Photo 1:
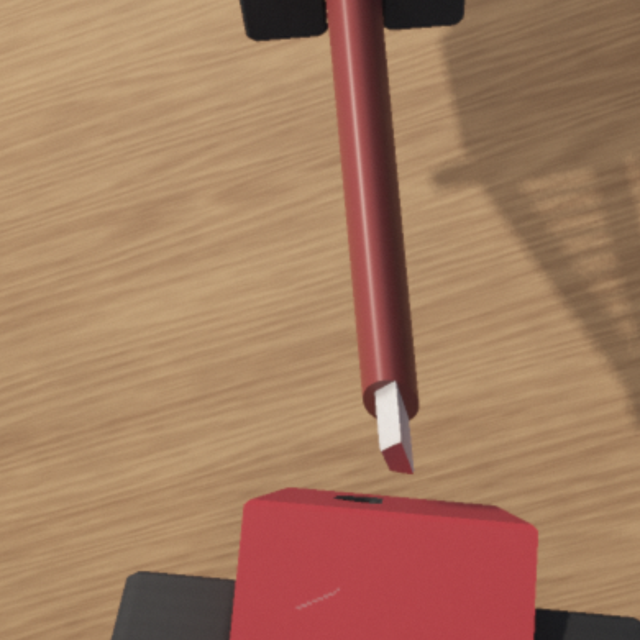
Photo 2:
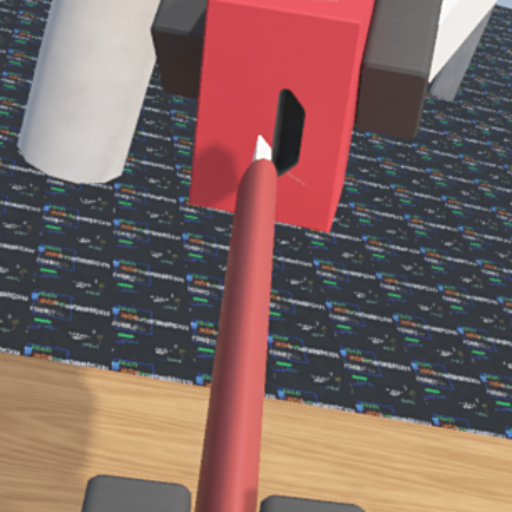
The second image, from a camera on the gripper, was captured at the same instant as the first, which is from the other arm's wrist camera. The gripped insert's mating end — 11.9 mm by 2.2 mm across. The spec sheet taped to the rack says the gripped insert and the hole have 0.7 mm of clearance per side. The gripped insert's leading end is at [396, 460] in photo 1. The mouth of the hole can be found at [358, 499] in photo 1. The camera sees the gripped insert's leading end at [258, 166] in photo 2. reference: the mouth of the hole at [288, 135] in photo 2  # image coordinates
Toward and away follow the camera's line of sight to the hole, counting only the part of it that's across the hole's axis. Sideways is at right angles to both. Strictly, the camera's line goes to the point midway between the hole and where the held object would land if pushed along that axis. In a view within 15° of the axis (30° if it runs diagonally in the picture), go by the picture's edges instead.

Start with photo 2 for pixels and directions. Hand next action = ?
Tilt the gripped insert's tail end 13° left and 13° towards the camera, pivoting on its tip. Roll it 6° counterclockwise, as seen from its tail end. Move the gripped insert 1.9 mm right and 4.6 mm towards the camera. Then push it straight in.
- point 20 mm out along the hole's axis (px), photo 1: [376, 273]
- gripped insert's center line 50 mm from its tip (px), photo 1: [355, 20]
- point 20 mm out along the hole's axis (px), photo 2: [258, 200]
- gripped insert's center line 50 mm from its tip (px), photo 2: [226, 498]
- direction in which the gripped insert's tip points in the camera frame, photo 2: [0.11, -0.66, 0.75]
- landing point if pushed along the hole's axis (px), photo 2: [263, 155]
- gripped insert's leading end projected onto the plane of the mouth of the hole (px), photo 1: [393, 500]
